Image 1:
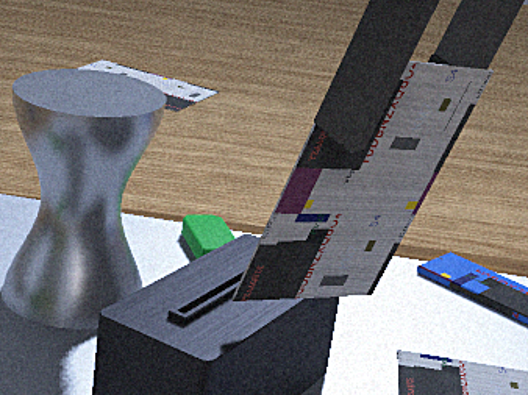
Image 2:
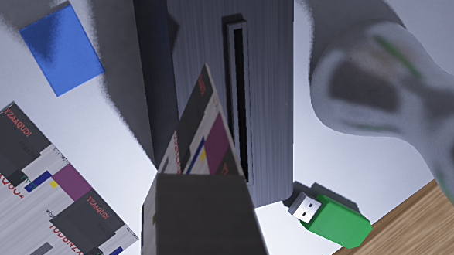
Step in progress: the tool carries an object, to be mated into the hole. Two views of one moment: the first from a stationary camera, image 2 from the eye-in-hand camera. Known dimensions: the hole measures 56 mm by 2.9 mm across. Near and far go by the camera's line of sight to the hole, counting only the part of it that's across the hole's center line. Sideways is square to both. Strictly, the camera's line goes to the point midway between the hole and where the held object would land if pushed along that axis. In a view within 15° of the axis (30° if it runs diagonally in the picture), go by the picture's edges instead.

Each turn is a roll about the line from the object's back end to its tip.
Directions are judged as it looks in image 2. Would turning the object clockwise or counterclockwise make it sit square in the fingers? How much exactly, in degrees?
Counterclockwise, 19 degrees
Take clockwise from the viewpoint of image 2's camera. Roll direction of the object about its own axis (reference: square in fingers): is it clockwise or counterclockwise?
Clockwise
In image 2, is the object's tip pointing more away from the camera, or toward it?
Away
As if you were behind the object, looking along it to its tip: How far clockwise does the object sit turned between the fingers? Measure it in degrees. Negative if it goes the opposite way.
19
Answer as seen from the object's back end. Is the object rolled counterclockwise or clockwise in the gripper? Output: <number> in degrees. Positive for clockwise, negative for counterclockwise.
19
